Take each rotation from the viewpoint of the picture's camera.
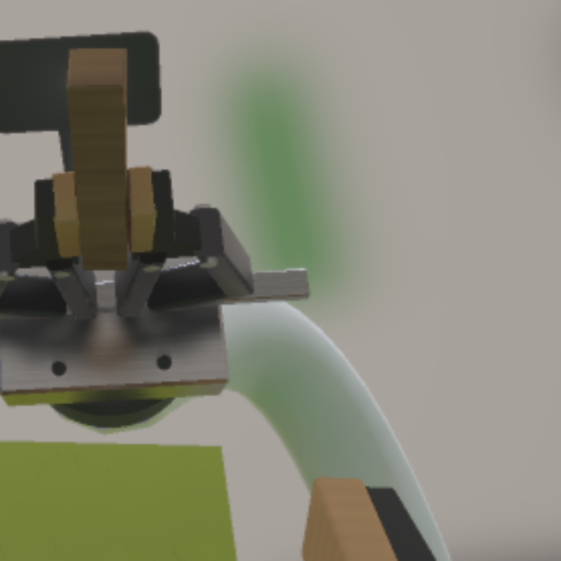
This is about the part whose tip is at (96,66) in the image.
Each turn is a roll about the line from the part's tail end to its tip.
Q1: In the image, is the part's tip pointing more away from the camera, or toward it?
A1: Toward
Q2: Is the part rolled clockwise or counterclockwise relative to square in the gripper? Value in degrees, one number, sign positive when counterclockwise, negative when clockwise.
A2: -5.8
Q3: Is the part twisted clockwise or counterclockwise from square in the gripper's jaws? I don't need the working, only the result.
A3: Clockwise
